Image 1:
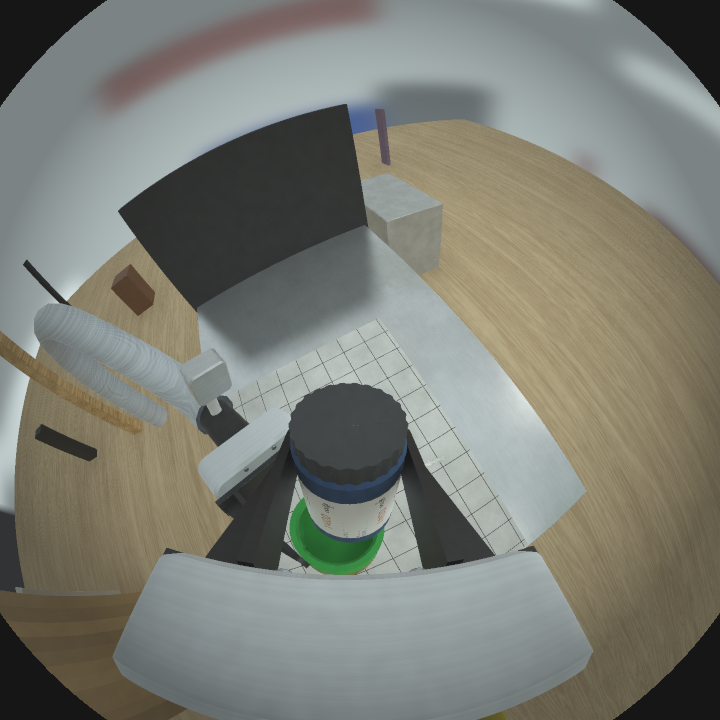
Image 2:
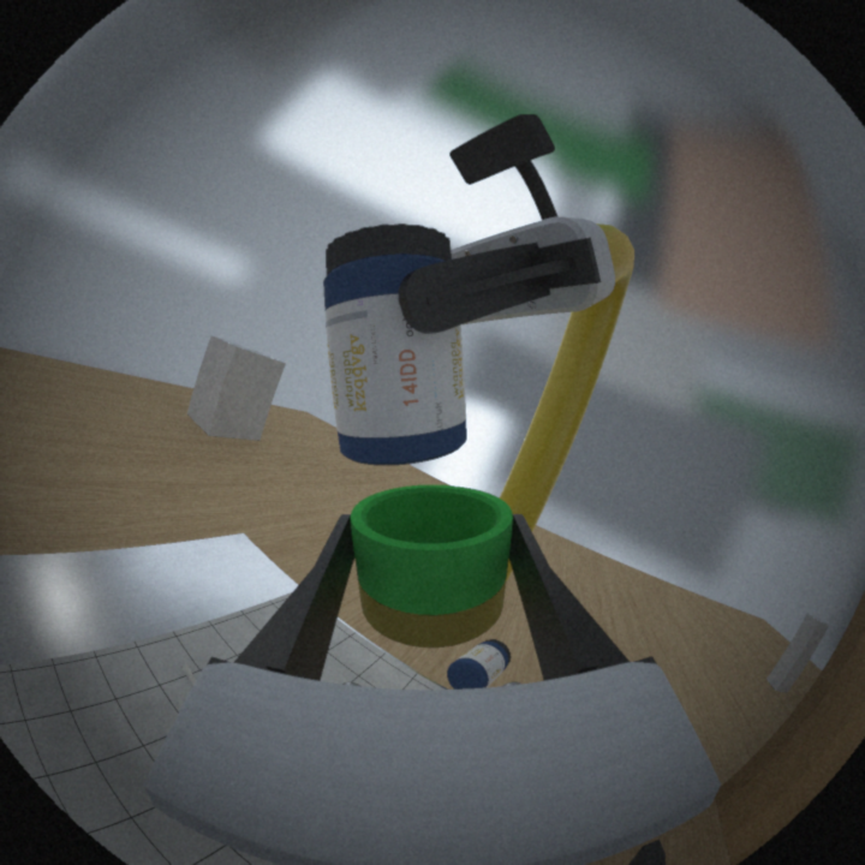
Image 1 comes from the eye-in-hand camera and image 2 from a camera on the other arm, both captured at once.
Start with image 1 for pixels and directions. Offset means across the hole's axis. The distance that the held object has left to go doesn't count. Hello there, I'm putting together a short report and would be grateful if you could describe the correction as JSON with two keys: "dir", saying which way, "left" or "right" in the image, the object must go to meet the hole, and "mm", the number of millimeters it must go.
{"dir": "left", "mm": 10.9}

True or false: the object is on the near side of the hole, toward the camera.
False

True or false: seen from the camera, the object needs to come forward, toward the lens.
True

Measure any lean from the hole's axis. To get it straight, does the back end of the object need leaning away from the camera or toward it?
Toward the camera
